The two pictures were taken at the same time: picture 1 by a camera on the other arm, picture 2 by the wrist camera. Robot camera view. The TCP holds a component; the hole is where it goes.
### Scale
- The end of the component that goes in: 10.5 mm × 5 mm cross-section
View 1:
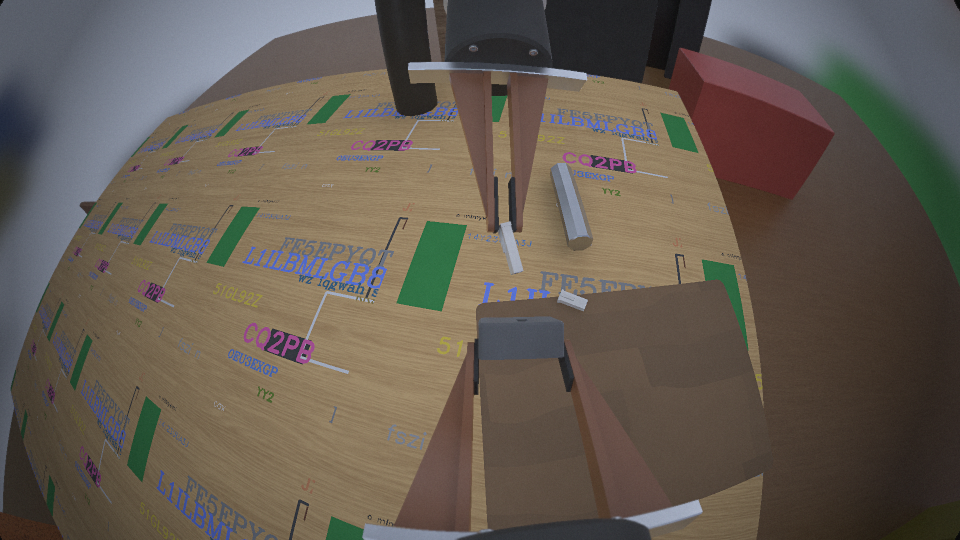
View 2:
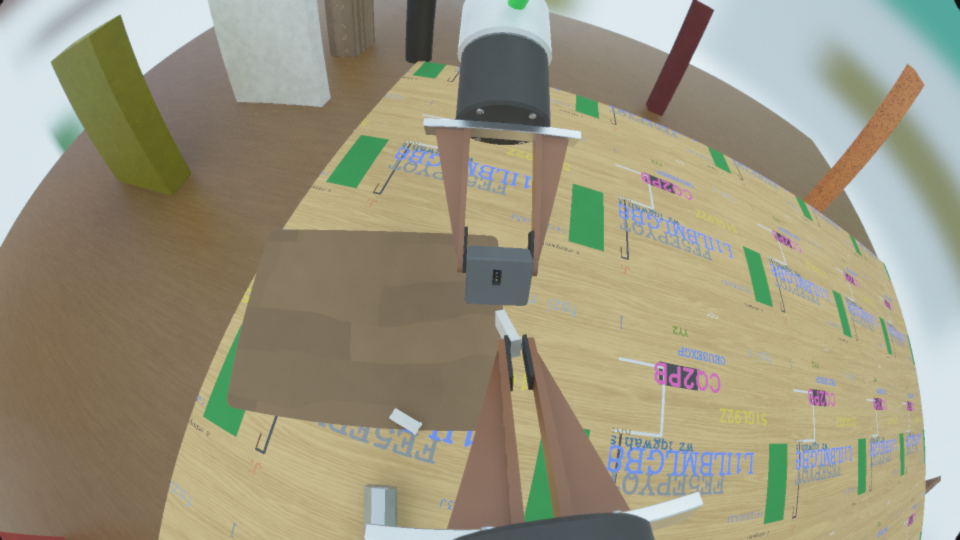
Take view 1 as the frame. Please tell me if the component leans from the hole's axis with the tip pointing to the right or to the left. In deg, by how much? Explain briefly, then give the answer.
Tip at (517, 273)
20 mm back along its center line: (507, 236)
If it were straight, that would be at (516, 235)
The difference has a component of 9.2 px to the left
At about 1.88 px/mm, that's 9.2 / 1.88 = 4.9 mm
Its tail end leans asin(4.9 / 20) = 14° that way, so its tip points to the right
Final answer: 14 deg right
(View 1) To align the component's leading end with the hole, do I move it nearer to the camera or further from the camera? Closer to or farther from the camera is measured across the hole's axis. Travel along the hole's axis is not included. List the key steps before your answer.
View 1: tip at (517, 273), hole at (522, 320)
View 2: tip at (499, 317), hole at (496, 277)
Let g be the gap along the axis, d the offset away from view 1's camera, and s the offset to the right in view 1
s ≈ -2.4 mm
In view 1 it looks 24.7 mm out along the axis: 1.0 g + 0.09 d = 24.7
In view 2 it looks 22.3 mm out along the axis: 0.51 g + 0.82 d - 0.26 s = 22.3
Solving: g = 23.6 mm, d = 11.7 mm
Final answer: nearer
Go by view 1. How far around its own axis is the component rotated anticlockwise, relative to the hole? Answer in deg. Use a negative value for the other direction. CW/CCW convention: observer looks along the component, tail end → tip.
5
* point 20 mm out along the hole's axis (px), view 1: (521, 279)
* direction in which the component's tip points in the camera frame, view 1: [0.26, 0.96, -0.06]
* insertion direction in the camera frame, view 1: [0.01, 1.00, -0.06]
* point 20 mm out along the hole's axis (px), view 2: (499, 295)
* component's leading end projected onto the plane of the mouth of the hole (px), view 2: (496, 294)
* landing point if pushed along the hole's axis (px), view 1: (517, 318)
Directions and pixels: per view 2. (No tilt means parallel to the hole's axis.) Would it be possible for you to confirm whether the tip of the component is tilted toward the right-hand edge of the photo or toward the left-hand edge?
It is tilted toward the left-hand edge.
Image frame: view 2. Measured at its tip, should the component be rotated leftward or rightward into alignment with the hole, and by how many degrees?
Rightward, 14°
